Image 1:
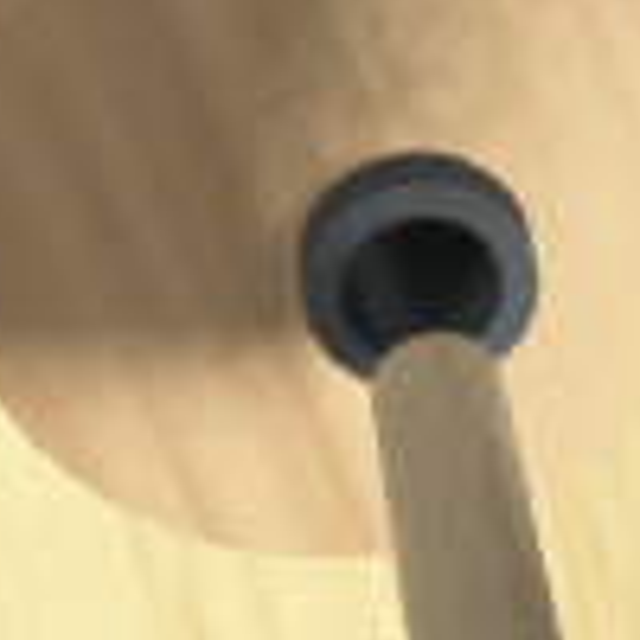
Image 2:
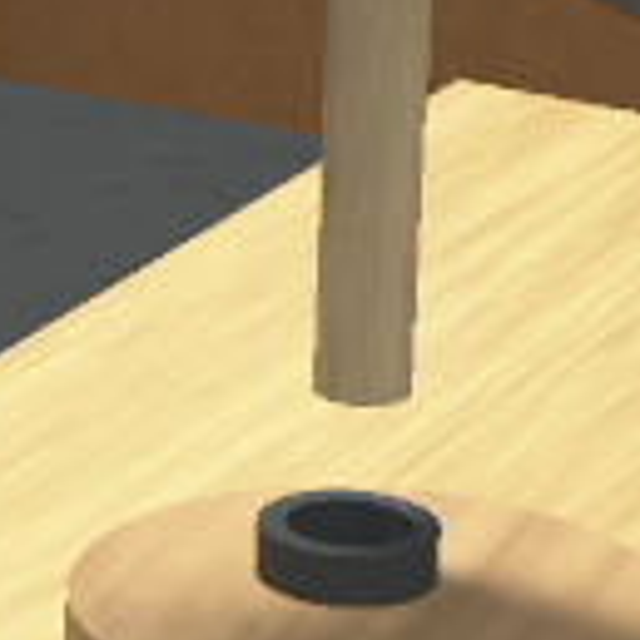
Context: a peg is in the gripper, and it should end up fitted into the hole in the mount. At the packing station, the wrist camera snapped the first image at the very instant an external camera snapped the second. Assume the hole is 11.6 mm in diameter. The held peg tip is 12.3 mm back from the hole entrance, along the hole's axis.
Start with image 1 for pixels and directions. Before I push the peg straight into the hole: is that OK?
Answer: Yes. It's lined up and straight, so push it straight in.
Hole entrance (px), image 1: (421, 290)
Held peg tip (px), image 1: (437, 392)
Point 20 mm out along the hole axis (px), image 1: (449, 442)
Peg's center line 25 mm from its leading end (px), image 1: (478, 610)
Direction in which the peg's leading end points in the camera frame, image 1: [0.03, -0.51, 0.86]
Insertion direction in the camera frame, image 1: [0.04, -0.51, 0.86]
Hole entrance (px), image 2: (349, 522)
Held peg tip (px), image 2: (362, 389)
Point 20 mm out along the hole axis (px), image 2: (360, 309)
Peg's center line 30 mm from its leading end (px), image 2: (377, 57)
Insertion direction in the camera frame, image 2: [-0.07, 0.88, 0.47]
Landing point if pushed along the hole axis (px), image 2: (355, 520)
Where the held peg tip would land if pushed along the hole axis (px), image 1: (420, 300)
